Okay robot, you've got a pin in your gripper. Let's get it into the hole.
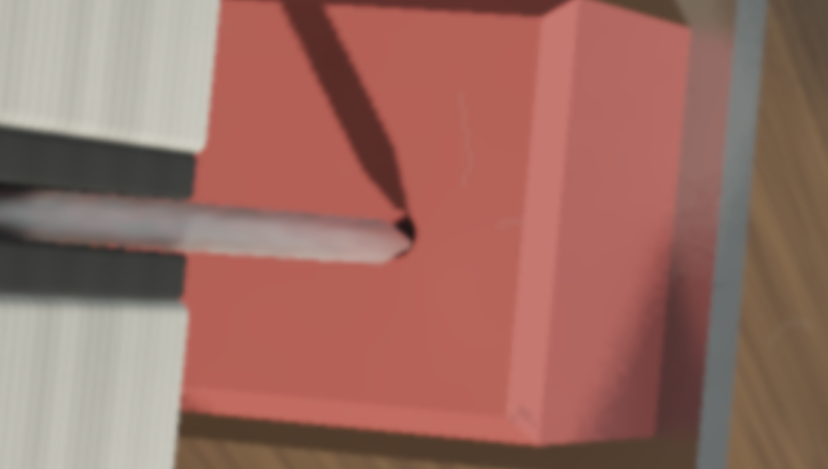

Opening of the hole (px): (394, 234)
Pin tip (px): (408, 243)
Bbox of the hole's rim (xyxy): [372, 209, 416, 258]
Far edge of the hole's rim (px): (372, 232)
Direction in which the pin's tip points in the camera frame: [0.23, 0.07, 0.97]
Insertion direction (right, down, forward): [0.23, 0.07, 0.97]
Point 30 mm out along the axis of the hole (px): (66, 206)
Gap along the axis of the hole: 1.3 mm
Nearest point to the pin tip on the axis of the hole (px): (382, 233)
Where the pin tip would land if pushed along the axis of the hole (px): (420, 244)
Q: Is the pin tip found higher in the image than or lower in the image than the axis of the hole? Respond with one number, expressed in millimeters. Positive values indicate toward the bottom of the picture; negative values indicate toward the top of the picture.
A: 0.4
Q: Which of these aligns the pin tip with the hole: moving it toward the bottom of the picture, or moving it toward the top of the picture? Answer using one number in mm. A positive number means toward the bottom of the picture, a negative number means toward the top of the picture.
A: -0.4
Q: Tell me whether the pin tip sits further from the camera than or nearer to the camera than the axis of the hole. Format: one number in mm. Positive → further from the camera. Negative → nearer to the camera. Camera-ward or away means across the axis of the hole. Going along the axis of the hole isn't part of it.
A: -1.6
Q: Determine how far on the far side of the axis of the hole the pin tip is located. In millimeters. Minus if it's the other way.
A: -1.6
